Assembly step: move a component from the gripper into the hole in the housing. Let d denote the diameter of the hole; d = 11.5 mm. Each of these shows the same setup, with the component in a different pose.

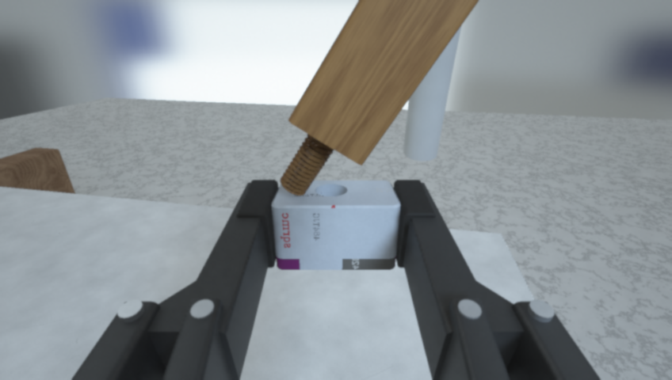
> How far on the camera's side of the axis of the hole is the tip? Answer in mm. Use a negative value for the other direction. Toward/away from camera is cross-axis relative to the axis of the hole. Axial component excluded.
4.0
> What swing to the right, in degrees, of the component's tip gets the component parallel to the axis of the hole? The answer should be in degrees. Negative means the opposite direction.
32
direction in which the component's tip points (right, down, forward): [-0.53, 0.74, 0.41]

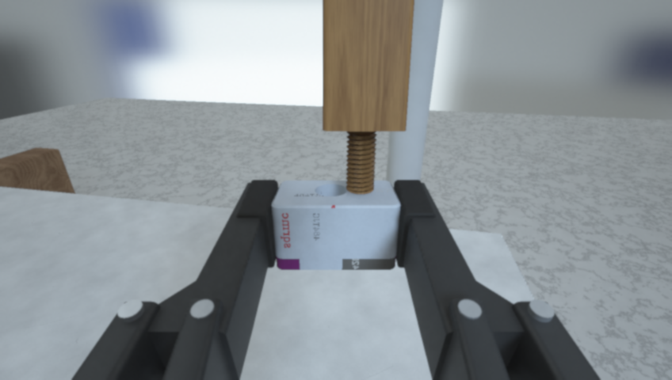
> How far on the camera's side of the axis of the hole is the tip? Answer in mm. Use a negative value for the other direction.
1.4
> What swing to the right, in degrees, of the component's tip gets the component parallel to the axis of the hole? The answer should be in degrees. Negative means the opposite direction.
0
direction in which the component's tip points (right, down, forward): [0.00, 0.92, 0.39]

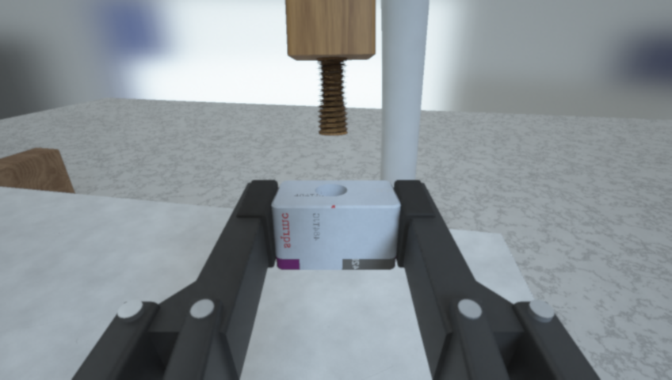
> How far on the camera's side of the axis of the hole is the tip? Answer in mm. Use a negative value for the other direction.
1.4
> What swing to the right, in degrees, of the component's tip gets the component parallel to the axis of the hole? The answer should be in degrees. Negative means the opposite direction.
-1
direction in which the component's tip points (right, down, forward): [0.01, 0.95, 0.31]

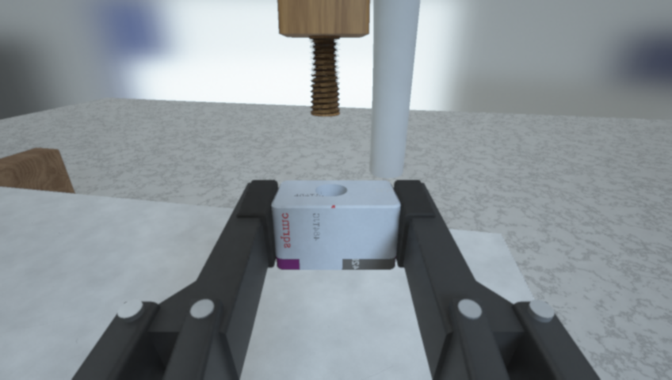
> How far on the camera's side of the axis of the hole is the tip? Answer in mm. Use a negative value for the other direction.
-0.4
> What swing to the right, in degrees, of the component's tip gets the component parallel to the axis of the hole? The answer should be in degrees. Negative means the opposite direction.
0
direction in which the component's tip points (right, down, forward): [0.00, 0.92, 0.39]

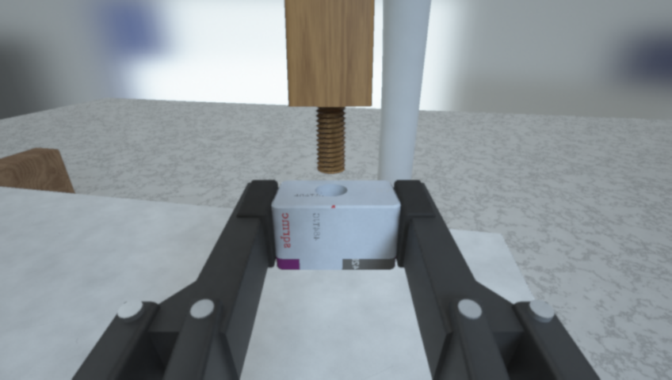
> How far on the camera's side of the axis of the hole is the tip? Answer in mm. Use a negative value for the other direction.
0.0
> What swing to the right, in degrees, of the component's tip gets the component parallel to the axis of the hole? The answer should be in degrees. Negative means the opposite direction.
0
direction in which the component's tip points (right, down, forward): [0.00, 0.92, 0.39]

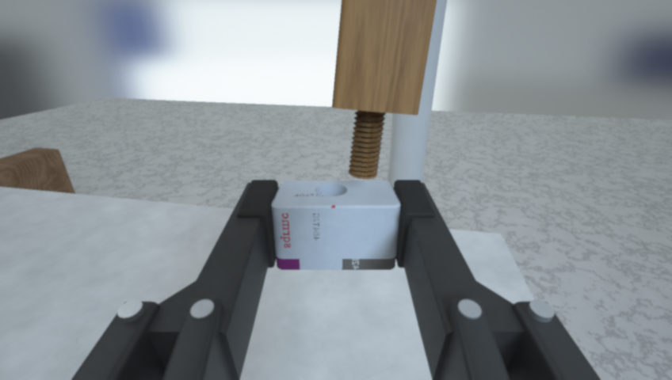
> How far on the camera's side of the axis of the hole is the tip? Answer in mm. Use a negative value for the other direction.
2.7
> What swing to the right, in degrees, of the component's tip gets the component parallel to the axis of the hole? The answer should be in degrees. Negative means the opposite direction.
5
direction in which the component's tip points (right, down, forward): [-0.08, 0.91, 0.40]

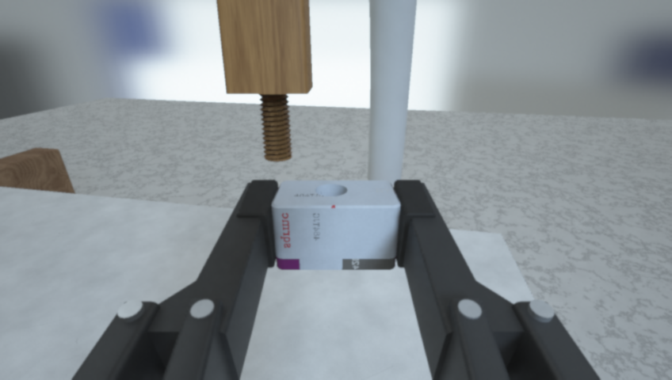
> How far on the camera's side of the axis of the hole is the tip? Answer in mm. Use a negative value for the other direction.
-5.8
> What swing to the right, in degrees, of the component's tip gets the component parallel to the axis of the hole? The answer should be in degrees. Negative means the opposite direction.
0
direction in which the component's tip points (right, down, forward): [0.00, 0.92, 0.39]
